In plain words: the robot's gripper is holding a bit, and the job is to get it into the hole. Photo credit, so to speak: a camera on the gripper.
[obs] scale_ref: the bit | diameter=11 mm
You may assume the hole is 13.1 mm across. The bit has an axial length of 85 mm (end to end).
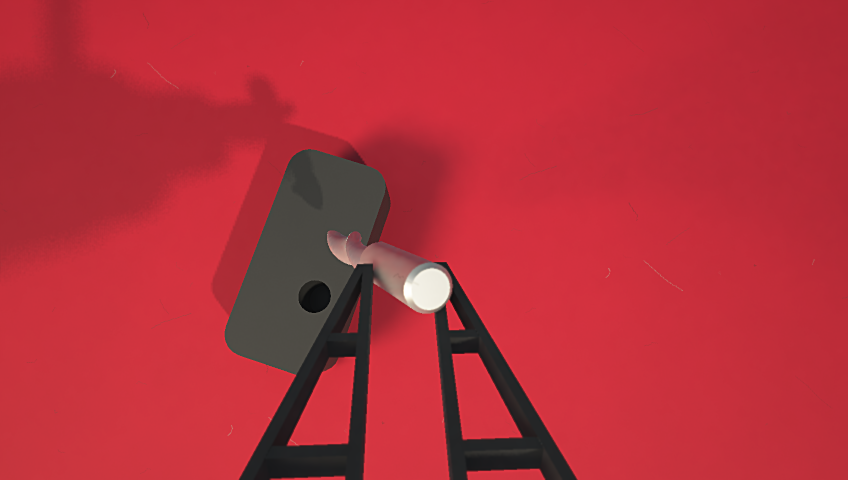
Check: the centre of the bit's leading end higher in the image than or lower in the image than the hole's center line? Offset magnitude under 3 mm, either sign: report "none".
Higher
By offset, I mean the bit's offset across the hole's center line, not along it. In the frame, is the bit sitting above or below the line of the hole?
Above
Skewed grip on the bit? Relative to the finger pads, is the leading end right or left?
Left
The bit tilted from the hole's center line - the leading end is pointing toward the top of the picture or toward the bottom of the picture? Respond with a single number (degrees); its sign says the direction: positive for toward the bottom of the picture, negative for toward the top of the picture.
-16
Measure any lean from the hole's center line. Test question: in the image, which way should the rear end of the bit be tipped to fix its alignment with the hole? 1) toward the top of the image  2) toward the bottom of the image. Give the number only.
1
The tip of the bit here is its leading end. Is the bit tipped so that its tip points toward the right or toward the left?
Its tip points toward the left.
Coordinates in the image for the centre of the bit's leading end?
(339, 241)
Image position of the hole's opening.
(314, 296)
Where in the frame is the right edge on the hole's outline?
(330, 296)
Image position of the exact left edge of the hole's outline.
(298, 296)
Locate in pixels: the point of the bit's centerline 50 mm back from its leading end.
(381, 263)
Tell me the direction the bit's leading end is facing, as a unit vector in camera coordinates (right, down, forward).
[-0.37, -0.12, 0.92]
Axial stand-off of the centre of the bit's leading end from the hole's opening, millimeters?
Can't tell exactly from nearly end-on: probably 21 to 45 mm. A side view would help.
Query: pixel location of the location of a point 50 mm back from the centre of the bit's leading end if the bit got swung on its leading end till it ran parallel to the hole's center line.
(308, 207)
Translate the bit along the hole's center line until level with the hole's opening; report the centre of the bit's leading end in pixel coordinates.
(352, 254)
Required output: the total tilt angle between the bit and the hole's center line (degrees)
28 degrees
